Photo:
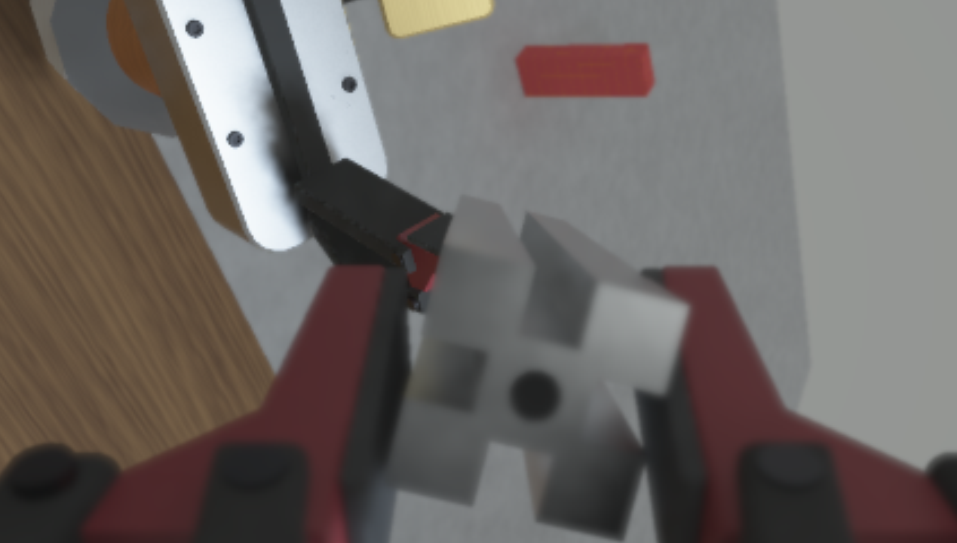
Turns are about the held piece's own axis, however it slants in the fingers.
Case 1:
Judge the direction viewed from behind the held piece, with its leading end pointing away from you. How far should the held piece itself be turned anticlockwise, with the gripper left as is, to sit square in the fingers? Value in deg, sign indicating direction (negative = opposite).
14
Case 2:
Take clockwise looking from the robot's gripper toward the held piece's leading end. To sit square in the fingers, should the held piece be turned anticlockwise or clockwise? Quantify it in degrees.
14° anticlockwise
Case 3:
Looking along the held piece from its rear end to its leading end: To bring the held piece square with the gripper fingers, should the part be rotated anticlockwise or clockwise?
anticlockwise
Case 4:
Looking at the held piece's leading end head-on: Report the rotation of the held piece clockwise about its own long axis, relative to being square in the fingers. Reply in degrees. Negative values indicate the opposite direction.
-14
